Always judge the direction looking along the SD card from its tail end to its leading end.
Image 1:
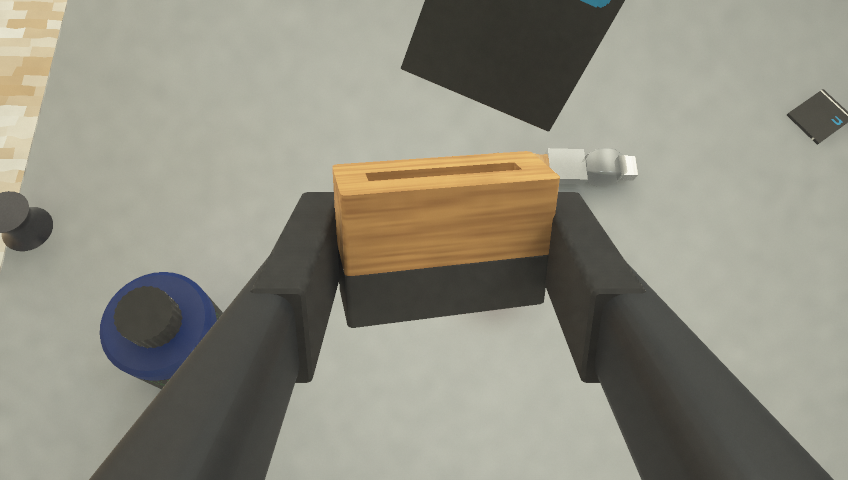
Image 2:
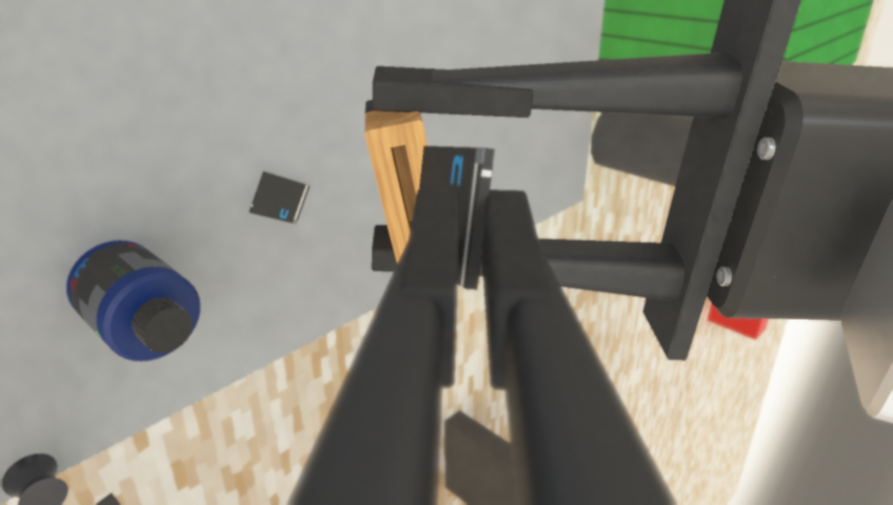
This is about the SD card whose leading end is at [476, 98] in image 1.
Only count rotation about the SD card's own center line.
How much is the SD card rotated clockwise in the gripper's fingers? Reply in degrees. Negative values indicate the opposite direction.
+5.4
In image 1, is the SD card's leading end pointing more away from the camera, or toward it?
away
